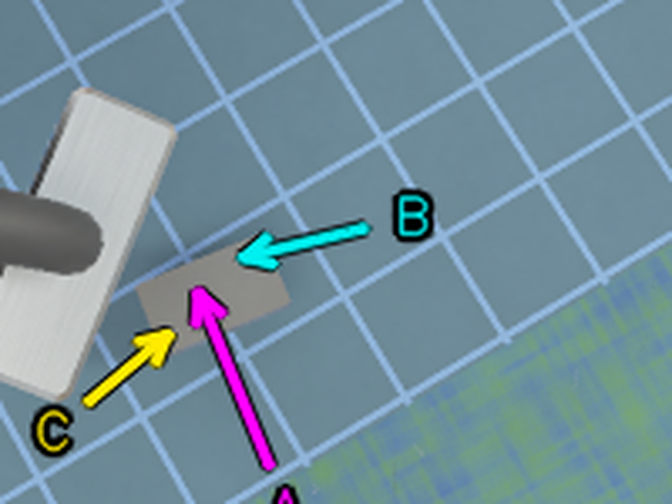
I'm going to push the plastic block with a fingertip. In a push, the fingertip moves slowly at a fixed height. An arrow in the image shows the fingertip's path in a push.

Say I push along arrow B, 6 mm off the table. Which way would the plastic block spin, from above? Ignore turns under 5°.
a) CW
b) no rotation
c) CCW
c
